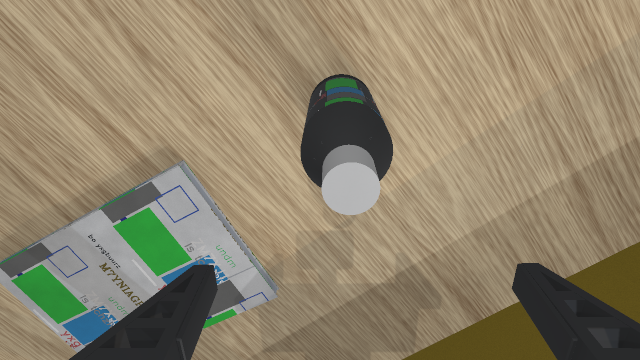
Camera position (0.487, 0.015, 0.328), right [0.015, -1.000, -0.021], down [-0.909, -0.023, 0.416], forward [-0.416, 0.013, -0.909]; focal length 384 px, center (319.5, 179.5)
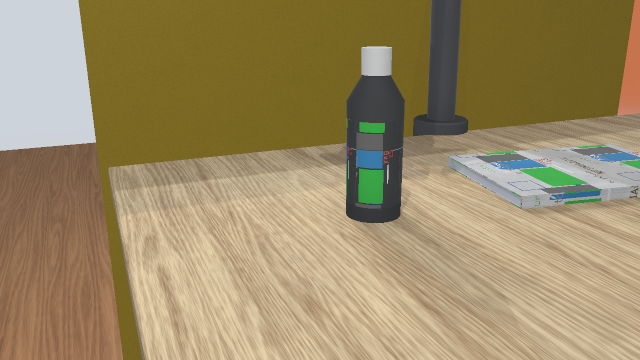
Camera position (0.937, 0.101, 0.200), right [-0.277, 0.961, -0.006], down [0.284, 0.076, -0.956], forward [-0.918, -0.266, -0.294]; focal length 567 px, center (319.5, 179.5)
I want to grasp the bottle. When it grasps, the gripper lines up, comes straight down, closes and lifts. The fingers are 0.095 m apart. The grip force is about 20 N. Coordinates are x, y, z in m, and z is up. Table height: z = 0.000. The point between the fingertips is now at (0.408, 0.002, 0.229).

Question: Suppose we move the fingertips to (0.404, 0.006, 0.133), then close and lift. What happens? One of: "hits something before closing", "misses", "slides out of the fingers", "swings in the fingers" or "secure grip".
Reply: secure grip

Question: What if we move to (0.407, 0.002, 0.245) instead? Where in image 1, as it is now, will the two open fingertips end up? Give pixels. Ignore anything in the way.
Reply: (201, 317) and (538, 316)
